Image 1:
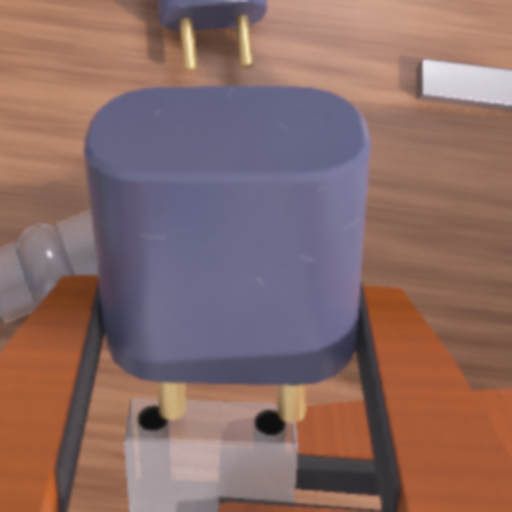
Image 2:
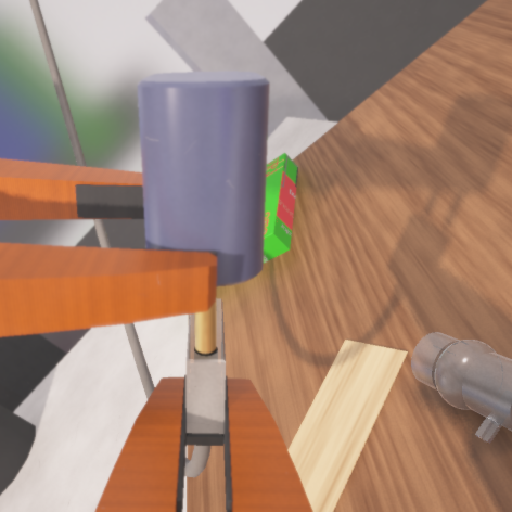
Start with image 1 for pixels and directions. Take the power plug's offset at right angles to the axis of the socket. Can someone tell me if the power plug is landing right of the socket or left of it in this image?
It's landing right of it.

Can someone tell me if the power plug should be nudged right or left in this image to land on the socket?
It should be nudged left.
